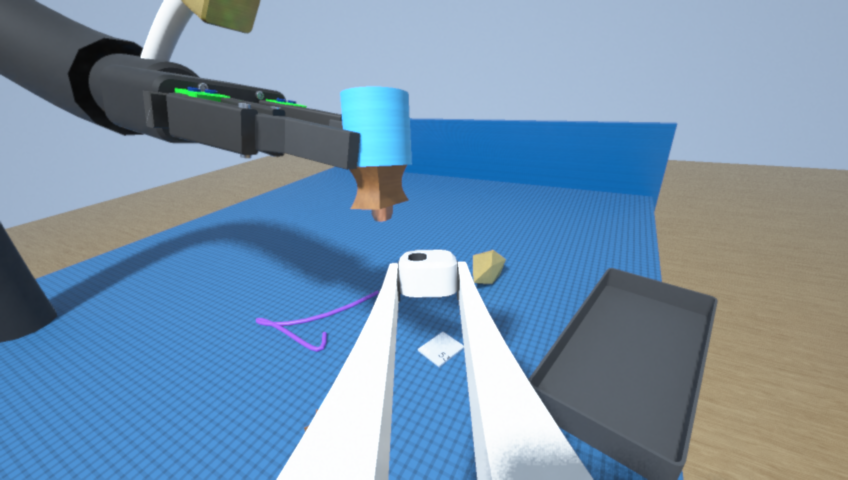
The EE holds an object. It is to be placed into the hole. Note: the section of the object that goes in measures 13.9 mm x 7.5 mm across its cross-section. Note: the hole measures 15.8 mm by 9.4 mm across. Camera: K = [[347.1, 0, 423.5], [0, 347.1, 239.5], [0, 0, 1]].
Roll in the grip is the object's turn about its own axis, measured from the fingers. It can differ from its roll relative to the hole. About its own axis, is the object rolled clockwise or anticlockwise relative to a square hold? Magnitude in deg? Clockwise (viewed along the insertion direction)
Anticlockwise, 9°
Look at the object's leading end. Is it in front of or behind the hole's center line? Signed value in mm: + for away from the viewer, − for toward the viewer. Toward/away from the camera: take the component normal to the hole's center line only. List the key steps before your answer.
Tip at (383, 219), hole at (417, 256)
Gap along the axis ≈ 18.7 mm
Pushed straight in, it lands at (384, 256)
Its miss has a component of 1.3 px away from the viewer
Scale that way ≈ 0.54 px/mm
Offset = 1.3 / 0.54 = 2.4 mm
So: +2.4
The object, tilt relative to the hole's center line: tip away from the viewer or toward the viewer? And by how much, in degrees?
0°
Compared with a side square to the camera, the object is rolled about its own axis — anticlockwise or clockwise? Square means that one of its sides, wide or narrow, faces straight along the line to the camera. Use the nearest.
Clockwise
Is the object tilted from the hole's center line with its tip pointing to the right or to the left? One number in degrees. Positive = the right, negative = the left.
+1
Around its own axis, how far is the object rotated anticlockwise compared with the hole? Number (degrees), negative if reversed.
-19
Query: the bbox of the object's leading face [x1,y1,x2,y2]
[374, 217, 391, 221]
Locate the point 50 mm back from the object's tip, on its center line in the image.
(376, 110)
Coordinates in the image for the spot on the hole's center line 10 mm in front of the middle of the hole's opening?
(416, 236)
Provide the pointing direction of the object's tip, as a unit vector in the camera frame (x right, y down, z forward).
[0.04, 0.97, 0.22]
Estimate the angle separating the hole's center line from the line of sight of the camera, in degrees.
74°
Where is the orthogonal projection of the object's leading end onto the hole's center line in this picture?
(416, 219)
